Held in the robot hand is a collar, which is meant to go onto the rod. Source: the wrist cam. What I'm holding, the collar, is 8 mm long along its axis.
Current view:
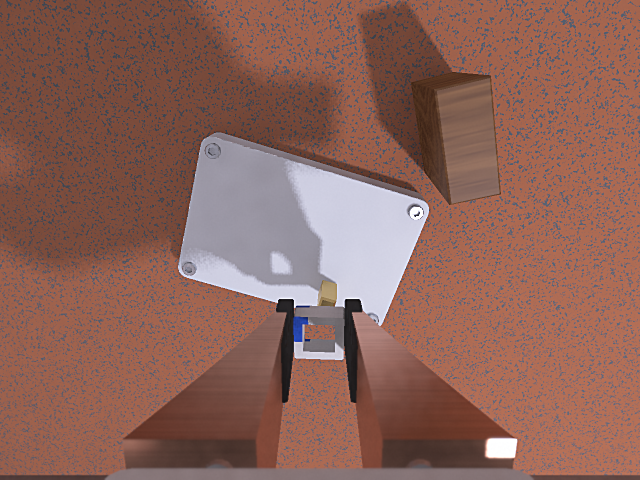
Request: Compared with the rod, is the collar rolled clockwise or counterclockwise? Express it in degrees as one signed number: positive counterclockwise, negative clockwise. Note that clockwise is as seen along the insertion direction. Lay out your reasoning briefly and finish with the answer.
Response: Across its leading end, its midline runs from (296, 325) to (344, 327)
Matched to the rod, that would run from (296, 319) to (342, 332)
So it's rolled about 17° counterclockwise
So: +17
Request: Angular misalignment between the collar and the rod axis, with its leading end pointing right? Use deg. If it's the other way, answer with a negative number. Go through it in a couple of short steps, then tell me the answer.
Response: Leading end at (320, 326)
10 mm back along its center line: (318, 341)
If it were straight, that would be at (318, 341)
The difference has a component of 0.4 px left
At about 2.71 px/mm, that's 0.4 / 2.71 = 0.1 mm
Its back end leans asin(0.1 / 10) = 1° that way, so its leading end points right
So: +1
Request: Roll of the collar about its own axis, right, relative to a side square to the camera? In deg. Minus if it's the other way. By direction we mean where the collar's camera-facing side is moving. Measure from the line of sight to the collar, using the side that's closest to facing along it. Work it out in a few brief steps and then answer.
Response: Across its leading end, its midline runs from (296, 325) to (344, 327)
Square to the camera, that would run from (296, 323) to (343, 328)
So it's rolled about 5° left
So: -5
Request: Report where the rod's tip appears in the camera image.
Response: (326, 306)
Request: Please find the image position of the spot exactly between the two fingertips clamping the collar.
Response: (319, 322)
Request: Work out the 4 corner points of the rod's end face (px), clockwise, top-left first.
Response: (322, 299), (334, 303), (330, 312), (319, 309)
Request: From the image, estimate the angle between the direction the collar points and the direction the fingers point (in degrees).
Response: 9 degrees
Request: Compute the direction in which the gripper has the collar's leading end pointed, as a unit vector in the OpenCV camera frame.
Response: [0.06, -0.39, 0.92]
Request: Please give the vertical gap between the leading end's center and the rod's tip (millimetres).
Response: 14.6 mm
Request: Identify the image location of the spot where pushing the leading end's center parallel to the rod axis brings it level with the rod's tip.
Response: (321, 306)
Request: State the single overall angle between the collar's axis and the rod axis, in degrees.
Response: 1 degree
